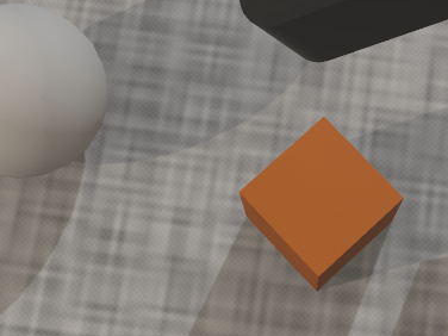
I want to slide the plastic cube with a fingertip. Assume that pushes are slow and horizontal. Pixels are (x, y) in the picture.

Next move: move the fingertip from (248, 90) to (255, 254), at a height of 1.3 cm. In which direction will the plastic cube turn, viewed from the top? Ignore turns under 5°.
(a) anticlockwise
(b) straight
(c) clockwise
a
